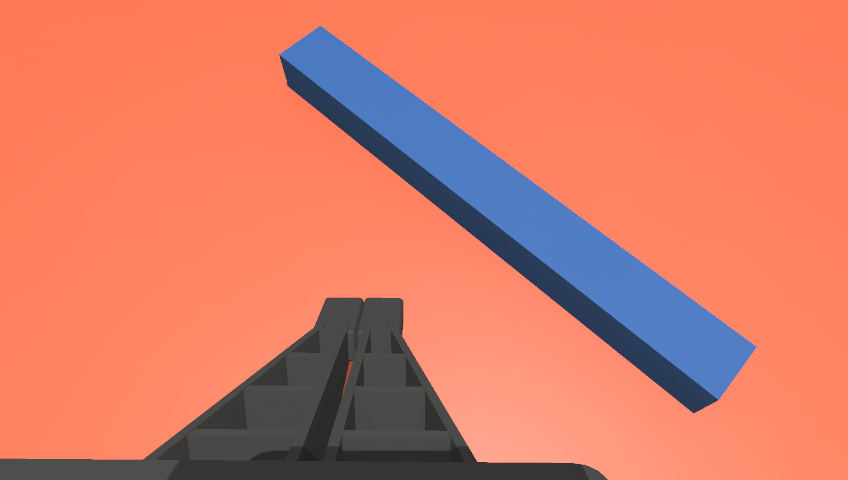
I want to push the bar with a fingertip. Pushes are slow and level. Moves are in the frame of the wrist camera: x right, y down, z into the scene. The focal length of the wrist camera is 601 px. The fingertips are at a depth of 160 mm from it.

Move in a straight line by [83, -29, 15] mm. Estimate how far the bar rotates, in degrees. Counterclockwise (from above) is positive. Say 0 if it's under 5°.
27

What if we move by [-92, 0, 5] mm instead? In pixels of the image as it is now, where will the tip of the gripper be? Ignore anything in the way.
[31, 308]

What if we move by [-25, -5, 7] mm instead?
[279, 289]
